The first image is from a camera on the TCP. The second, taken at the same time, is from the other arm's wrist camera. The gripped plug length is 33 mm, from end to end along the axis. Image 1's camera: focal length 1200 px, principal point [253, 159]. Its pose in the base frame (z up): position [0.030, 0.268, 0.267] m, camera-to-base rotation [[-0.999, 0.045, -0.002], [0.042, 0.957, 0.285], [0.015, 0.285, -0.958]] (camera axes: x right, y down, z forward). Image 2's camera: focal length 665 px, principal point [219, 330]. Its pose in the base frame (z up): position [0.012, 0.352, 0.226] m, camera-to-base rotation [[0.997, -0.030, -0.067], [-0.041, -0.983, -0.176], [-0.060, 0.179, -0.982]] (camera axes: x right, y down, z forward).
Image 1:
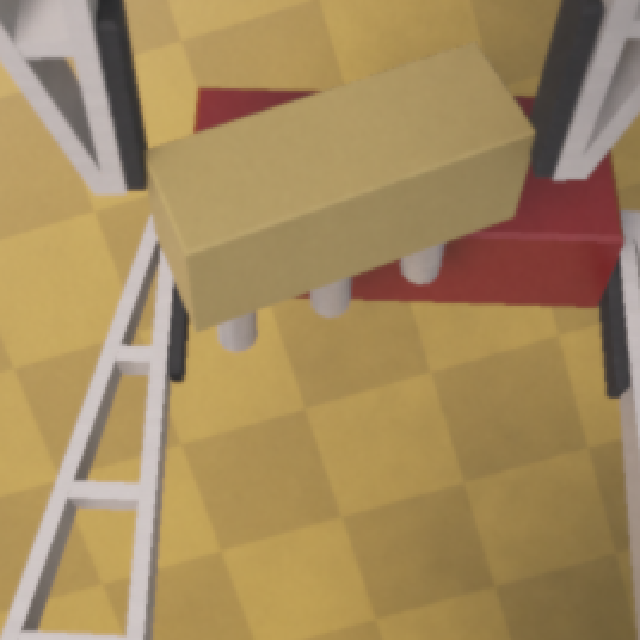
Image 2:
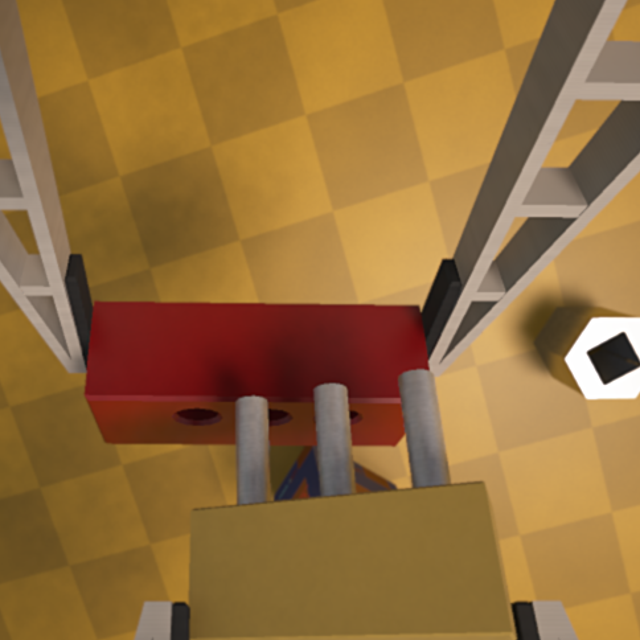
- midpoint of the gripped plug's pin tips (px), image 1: [330, 300]
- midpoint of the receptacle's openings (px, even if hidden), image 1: [386, 181]
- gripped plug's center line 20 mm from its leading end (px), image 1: [335, 209]
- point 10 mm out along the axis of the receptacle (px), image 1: [392, 136]
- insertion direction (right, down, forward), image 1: [0.02, 0.58, 0.81]
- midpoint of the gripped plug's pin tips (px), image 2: [330, 390]
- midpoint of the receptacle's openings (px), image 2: [267, 418]
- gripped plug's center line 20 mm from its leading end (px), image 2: [341, 533]
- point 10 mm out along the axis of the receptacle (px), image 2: [269, 475]
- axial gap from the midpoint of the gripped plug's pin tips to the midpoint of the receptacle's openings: 3 mm
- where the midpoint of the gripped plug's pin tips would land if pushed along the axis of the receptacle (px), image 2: [328, 371]
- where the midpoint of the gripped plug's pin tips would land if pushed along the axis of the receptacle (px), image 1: [329, 311]
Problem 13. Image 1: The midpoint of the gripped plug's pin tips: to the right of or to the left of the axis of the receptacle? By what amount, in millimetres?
6 mm left
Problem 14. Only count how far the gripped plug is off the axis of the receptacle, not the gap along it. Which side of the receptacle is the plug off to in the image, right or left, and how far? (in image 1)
Left, 6 mm
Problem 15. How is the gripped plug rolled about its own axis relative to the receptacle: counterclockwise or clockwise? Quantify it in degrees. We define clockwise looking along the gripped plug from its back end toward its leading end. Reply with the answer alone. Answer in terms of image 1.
25 degrees counterclockwise
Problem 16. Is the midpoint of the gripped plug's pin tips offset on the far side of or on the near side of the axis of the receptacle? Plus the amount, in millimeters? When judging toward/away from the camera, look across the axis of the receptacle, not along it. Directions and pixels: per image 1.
20 mm to the near side
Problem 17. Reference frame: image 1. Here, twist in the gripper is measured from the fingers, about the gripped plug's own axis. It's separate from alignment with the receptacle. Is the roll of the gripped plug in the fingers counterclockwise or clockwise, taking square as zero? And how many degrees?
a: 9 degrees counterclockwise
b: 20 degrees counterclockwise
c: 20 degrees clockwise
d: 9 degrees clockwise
b
